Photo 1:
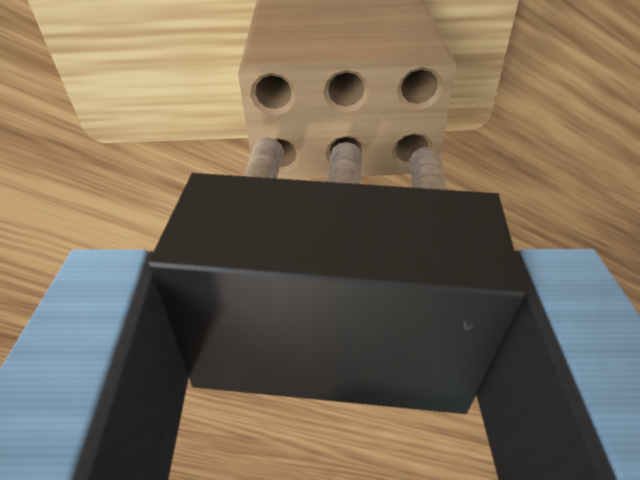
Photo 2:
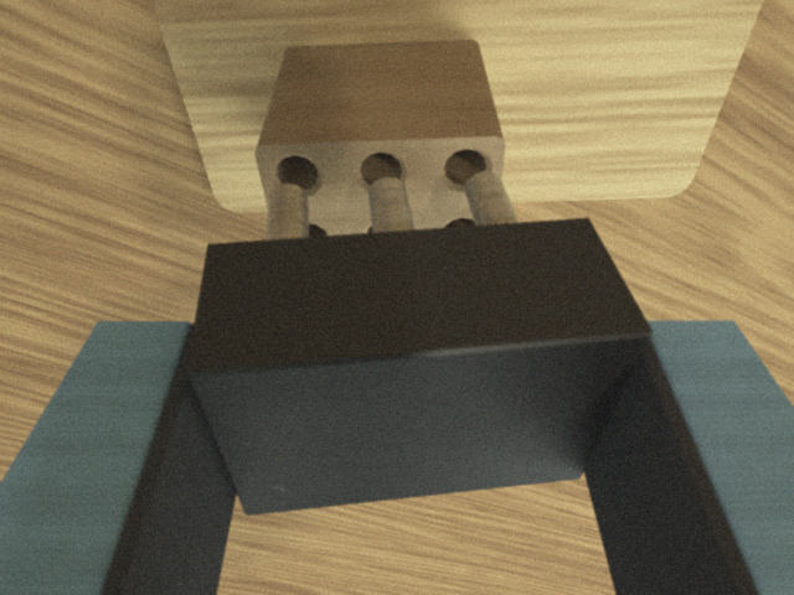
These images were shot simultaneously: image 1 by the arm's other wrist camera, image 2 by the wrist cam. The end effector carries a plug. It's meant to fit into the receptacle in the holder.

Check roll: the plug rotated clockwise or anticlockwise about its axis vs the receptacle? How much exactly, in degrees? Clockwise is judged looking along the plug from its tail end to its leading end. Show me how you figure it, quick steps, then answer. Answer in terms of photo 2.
Across its leading end, its midline runs from (281, 238) to (490, 224)
Matched to the receptacle, that would run from (282, 242) to (490, 220)
So it's rolled about 3° clockwise
So: 3 degrees clockwise
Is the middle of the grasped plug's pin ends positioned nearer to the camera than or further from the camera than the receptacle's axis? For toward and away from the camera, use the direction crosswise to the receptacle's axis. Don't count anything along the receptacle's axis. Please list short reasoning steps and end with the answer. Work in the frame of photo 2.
Photo 2: leading end at (387, 231), receptacle at (383, 207)
Photo 1: leading end at (344, 186), receptacle at (346, 124)
Let g be the gap along the axis, d the offset away from photo 2's camera, and s the offset to the right in photo 2
s ≈ 0.6 mm
In photo 2 it looks 3.1 mm out along the axis: 0.6 g + 0.8 d = 3.1
In photo 1 it looks 9.7 mm out along the axis: 0.51 g - 0.85 d - 0.13 s = 9.7
Solving: g = 11.4 mm, d = -4.7 mm
So: Nearer
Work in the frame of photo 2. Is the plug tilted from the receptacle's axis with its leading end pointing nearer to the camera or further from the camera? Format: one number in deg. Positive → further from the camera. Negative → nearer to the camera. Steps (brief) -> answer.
Leading end at (387, 231)
30 mm back along its center line: (421, 433)
If it were straight, that would be at (386, 435)
The difference has a component of 0.7 px nearer to the camera
At about 5.6 px/mm, that's 0.7 / 5.6 = 0.1 mm
Its tail end leans asin(0.1 / 30) = 0° that way
So: 0
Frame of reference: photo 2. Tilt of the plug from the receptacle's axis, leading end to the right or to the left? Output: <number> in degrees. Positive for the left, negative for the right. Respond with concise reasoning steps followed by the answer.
Leading end at (387, 231)
30 mm back along its center line: (421, 433)
If it were straight, that would be at (386, 435)
The difference has a component of 34.4 px to the right
At about 10.63 px/mm, that's 34.4 / 10.63 = 3.2 mm
Its tail end leans asin(3.2 / 30) = 6° that way, so its leading end points to the left
So: 6
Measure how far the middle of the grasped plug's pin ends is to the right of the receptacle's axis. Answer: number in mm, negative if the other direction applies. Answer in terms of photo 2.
0.6
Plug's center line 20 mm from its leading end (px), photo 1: (335, 280)
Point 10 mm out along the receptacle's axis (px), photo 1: (349, 157)
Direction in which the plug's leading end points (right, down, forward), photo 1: [0.10, -0.68, 0.72]
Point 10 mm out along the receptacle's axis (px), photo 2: (382, 252)
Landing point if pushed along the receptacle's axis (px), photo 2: (387, 181)
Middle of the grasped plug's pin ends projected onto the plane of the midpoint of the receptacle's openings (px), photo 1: (341, 147)
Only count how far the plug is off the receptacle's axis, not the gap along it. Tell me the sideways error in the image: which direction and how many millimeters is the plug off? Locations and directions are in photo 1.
Left, 1.2 mm
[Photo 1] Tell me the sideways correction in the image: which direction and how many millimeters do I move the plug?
Right, 1.2 mm
